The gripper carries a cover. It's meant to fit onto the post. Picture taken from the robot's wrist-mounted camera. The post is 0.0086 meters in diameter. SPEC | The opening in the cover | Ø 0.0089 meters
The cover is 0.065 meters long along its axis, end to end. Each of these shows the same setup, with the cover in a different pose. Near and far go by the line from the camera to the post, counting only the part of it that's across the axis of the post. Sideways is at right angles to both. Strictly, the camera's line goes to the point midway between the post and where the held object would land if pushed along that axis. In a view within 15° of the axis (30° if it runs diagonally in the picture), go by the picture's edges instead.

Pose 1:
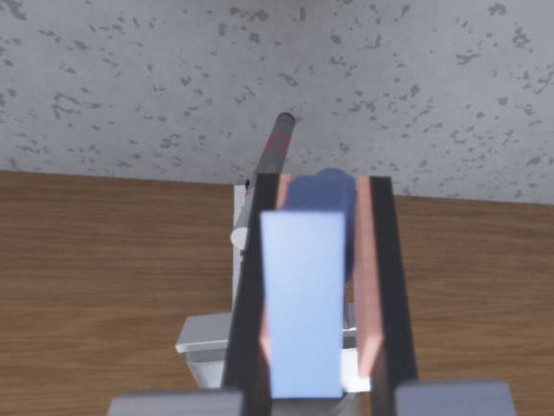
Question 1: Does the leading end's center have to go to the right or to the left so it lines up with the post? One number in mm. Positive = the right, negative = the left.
-22.1
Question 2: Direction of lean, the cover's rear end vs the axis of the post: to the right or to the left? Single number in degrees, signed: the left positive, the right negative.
6
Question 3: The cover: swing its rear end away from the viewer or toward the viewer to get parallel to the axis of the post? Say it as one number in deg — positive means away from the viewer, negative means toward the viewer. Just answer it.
13
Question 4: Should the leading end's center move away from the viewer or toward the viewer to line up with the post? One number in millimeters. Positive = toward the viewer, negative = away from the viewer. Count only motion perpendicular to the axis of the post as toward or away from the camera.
-25.8
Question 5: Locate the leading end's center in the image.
(332, 189)
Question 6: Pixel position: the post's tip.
(245, 239)
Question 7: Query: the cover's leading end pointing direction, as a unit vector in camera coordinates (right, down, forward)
[-0.04, -0.29, 0.95]

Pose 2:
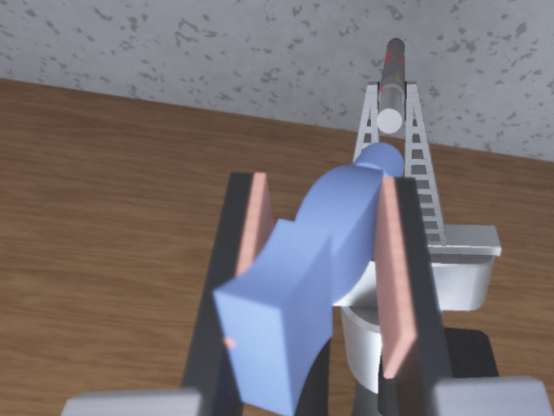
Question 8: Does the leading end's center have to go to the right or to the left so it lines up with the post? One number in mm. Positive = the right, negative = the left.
1.0
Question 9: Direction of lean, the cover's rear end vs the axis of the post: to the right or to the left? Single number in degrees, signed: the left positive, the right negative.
12
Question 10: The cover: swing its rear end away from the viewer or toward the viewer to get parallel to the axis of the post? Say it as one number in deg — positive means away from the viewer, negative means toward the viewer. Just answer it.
0
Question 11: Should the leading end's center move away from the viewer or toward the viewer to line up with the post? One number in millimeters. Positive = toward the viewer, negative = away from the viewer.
0.9
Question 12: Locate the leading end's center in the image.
(381, 163)
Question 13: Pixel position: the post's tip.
(389, 121)
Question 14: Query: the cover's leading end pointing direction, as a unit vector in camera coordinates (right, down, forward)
[0.29, -0.53, 0.80]

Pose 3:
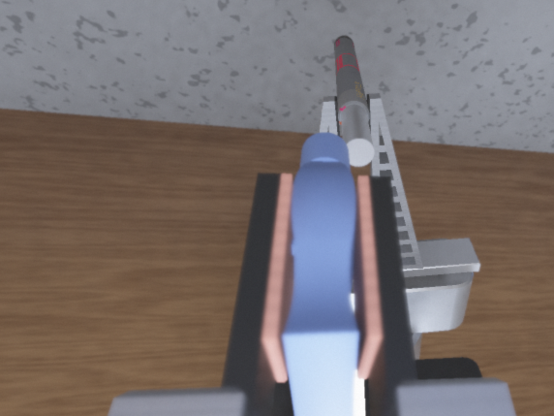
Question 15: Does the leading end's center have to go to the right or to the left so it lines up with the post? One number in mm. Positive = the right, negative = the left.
9.2
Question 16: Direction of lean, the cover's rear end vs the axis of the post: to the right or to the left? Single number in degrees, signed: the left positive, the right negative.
0
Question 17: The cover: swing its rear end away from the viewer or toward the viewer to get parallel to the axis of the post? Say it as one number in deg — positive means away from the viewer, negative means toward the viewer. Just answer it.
-2
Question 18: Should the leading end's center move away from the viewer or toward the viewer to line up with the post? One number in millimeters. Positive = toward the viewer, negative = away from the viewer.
-1.2
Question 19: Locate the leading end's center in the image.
(325, 153)
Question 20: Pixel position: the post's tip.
(358, 152)
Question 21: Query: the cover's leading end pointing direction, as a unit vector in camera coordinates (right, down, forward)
[-0.08, -0.63, 0.77]

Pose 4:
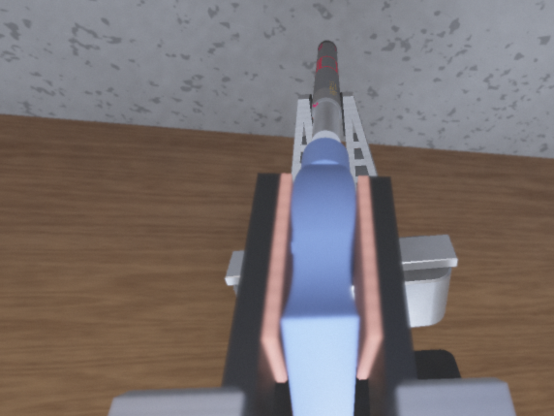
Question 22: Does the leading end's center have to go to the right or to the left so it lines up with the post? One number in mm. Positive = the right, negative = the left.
0.0
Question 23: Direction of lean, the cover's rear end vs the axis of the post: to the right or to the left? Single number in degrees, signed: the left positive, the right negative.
0
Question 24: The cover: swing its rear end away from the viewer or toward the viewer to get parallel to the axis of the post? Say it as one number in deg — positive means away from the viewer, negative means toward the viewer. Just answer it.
0
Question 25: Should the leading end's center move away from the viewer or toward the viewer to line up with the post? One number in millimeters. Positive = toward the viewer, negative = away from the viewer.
0.0
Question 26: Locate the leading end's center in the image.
(325, 158)
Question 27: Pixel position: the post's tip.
(326, 144)
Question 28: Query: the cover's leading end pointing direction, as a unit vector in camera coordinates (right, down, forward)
[-0.09, -0.58, 0.81]

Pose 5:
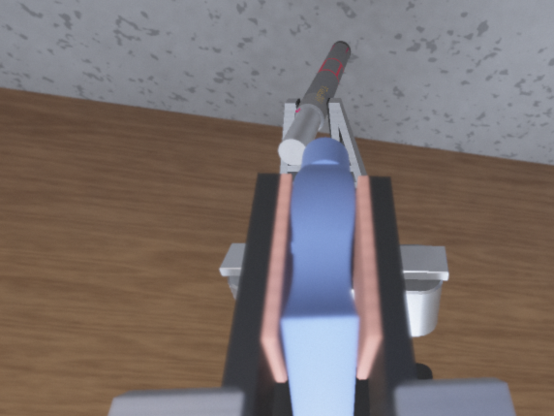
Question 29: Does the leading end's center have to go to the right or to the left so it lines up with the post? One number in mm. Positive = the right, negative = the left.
-9.1
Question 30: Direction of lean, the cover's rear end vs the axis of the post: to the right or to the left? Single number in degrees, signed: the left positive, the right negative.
-7
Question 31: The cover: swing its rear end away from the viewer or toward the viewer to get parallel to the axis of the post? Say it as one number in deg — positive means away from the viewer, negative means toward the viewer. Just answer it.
4
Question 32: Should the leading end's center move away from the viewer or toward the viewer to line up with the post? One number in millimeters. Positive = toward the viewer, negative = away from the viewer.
-6.8
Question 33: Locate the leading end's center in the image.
(325, 158)
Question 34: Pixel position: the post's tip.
(293, 152)
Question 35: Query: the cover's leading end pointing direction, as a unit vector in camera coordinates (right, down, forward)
[-0.09, -0.58, 0.81]

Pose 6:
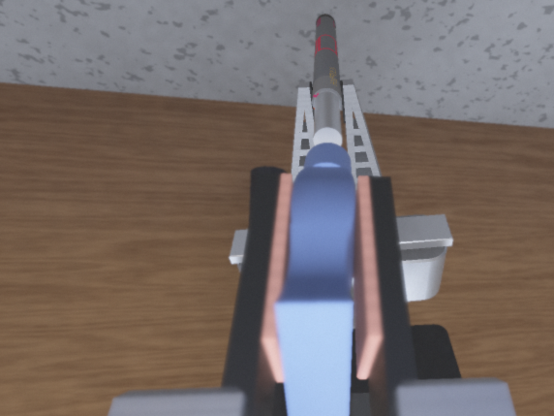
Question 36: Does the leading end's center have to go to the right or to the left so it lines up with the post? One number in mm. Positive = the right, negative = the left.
0.0
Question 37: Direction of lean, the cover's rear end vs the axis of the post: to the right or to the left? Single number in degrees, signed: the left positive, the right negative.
2
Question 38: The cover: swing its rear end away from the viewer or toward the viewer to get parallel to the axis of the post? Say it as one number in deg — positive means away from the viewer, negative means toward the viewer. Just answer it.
9
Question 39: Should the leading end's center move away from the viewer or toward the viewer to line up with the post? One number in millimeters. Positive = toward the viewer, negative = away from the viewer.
0.0
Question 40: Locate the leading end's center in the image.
(328, 163)
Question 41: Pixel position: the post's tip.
(327, 140)
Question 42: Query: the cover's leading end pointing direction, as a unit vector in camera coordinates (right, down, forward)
[-0.07, -0.54, 0.84]

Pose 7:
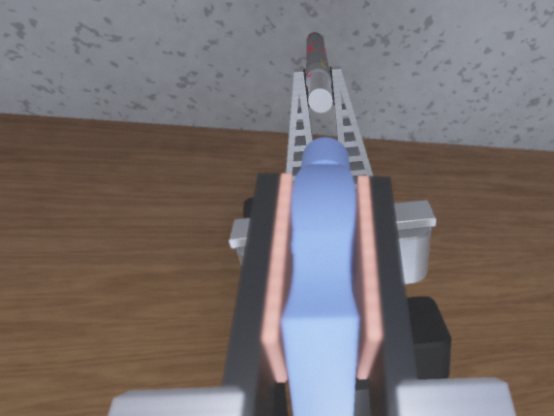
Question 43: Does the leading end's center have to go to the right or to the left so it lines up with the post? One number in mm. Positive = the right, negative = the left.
-0.1
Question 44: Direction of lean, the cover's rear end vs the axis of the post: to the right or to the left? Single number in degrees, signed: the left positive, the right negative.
3
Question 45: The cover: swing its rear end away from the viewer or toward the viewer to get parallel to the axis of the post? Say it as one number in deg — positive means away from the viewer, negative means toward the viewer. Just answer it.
-2
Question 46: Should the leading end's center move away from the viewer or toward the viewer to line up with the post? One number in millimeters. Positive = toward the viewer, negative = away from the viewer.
3.7
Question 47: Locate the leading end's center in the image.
(325, 158)
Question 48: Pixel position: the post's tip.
(320, 100)
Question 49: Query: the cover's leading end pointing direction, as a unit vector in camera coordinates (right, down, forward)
[-0.09, -0.58, 0.81]

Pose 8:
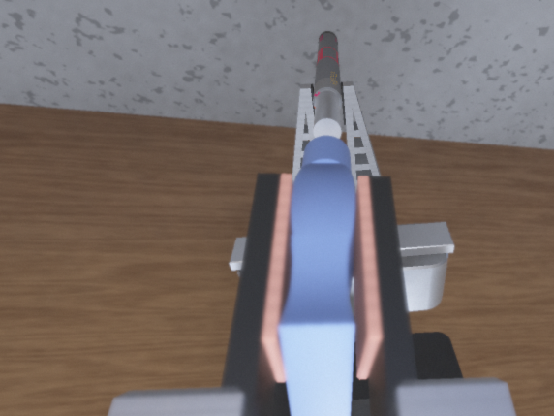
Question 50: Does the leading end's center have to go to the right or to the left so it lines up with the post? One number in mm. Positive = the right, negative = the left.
0.0
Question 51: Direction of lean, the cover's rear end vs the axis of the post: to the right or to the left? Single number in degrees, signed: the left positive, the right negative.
1
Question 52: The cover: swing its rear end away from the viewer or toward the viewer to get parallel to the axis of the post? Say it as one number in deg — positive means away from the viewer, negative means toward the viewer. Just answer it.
0
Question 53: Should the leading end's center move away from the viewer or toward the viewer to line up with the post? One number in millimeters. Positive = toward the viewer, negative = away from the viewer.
0.0
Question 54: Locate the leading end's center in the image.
(327, 156)
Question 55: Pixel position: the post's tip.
(327, 131)
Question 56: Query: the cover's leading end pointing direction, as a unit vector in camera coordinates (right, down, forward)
[-0.07, -0.60, 0.80]
